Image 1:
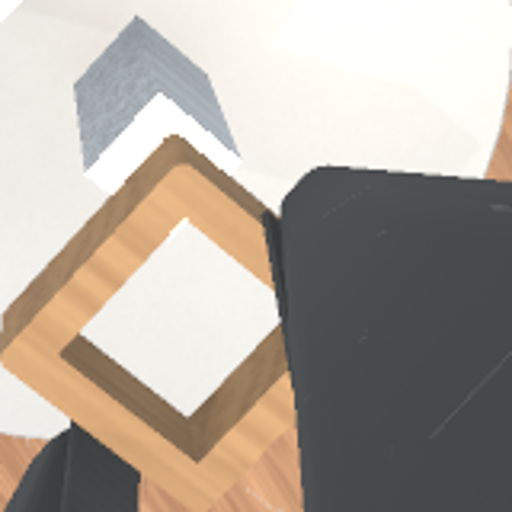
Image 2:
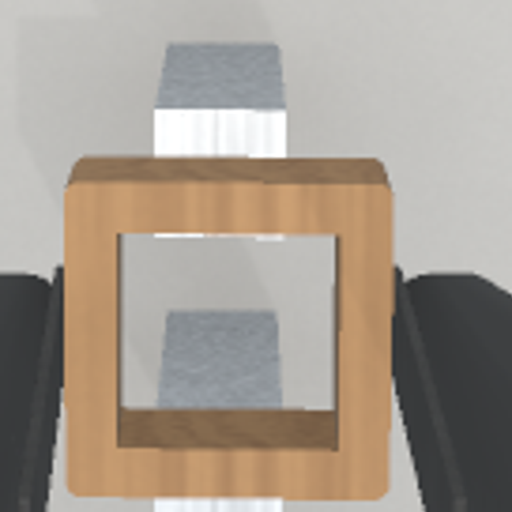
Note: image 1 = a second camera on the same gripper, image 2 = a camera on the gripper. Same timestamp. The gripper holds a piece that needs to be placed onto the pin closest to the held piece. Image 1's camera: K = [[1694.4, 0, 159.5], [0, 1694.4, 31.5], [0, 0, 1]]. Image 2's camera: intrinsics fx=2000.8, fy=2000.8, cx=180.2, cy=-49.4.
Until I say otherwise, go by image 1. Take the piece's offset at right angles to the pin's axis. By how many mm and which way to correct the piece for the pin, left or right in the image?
1.3 mm right

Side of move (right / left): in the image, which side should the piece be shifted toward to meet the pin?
Right

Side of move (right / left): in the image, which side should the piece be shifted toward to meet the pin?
Right
